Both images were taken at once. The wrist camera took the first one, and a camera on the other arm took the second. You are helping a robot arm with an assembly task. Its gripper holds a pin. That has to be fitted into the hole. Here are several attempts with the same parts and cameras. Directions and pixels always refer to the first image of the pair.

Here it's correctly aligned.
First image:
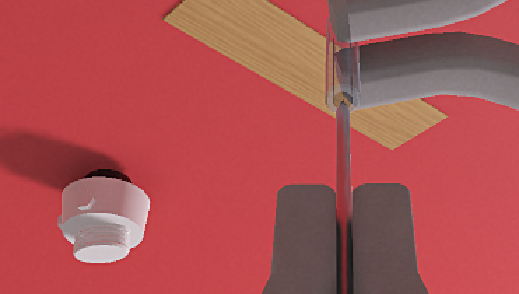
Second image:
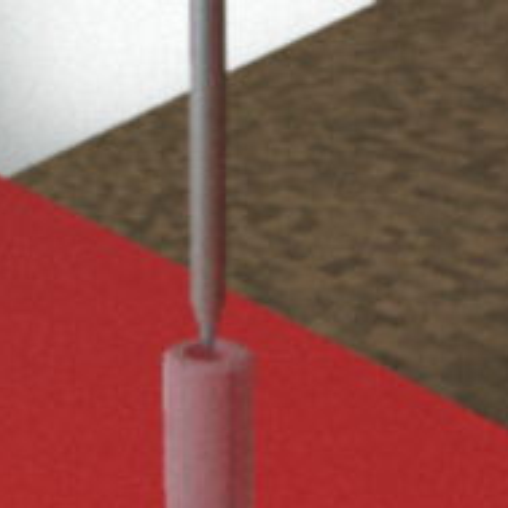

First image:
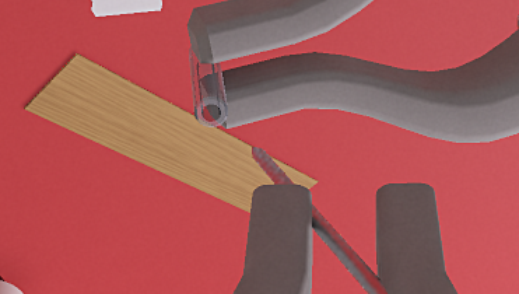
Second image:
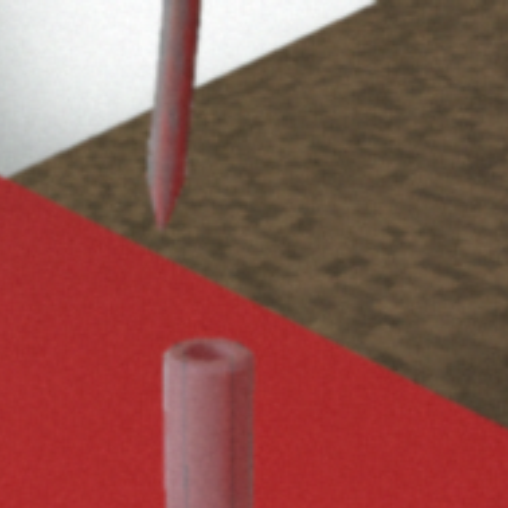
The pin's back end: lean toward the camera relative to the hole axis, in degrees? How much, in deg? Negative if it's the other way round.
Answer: 6
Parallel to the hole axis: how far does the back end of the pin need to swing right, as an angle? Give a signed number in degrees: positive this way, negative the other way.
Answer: -12
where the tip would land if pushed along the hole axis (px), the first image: (247, 121)
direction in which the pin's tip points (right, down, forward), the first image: [-0.37, -0.40, 0.84]

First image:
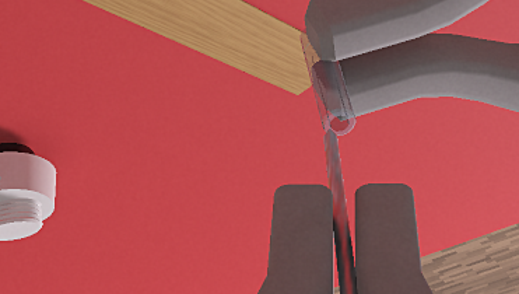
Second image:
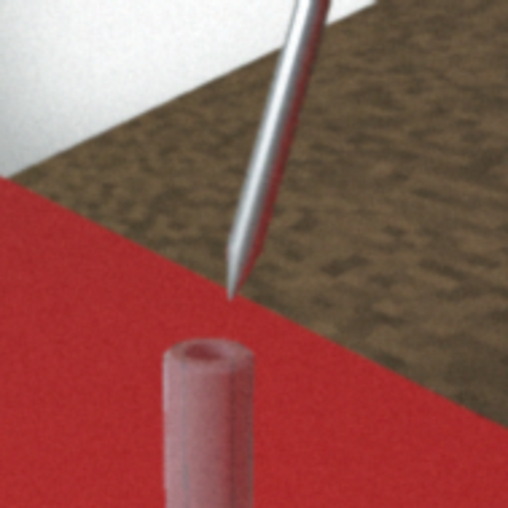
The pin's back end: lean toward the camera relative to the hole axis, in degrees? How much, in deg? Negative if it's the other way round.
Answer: 16
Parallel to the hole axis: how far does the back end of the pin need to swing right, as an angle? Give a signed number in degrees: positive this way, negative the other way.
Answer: 3
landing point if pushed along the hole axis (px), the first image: (326, 119)
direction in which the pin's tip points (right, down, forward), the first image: [-0.06, -0.50, 0.86]
